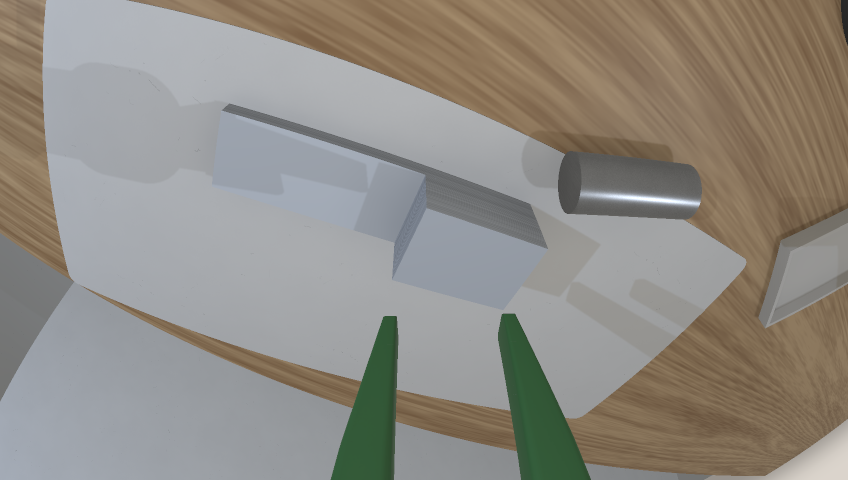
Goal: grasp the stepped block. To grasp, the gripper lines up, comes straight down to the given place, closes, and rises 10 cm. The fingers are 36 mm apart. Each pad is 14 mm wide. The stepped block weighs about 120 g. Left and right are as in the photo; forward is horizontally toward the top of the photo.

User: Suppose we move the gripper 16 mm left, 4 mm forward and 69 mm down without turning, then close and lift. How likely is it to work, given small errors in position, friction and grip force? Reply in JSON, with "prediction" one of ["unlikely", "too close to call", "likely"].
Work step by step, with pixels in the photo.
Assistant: Open fingertips: (368, 208) and (443, 207)
Their height above the table: 13 mm
Way in: a finger hits the stepped block at (448, 227).
Answer: {"prediction": "unlikely"}

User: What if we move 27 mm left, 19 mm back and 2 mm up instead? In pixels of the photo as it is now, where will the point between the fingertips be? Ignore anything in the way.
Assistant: (375, 363)

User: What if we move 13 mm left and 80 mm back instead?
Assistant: (416, 427)

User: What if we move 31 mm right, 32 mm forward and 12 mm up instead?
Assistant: (562, 282)

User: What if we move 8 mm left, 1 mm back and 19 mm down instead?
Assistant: (425, 289)

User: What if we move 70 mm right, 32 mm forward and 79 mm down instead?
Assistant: (584, 149)

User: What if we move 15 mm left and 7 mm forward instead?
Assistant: (405, 314)

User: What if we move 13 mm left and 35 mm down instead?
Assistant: (411, 261)

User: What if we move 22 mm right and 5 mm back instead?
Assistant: (507, 333)
